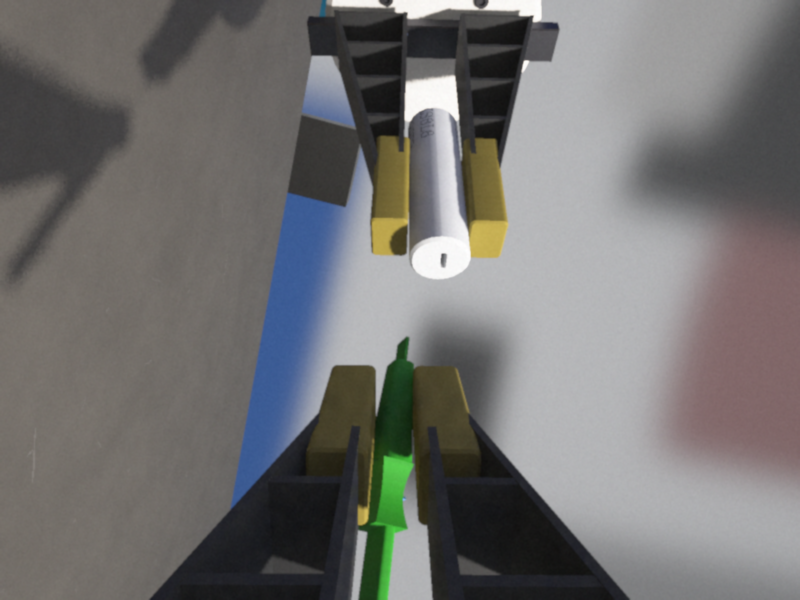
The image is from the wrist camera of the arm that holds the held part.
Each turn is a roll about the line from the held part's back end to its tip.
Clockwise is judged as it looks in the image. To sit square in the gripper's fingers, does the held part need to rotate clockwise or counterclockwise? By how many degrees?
counterclockwise, 26 degrees
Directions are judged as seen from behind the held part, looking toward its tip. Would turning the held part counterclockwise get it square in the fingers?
yes
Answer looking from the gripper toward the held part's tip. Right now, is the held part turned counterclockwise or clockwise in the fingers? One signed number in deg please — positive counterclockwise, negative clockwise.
-26
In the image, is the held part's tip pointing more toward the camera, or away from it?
away
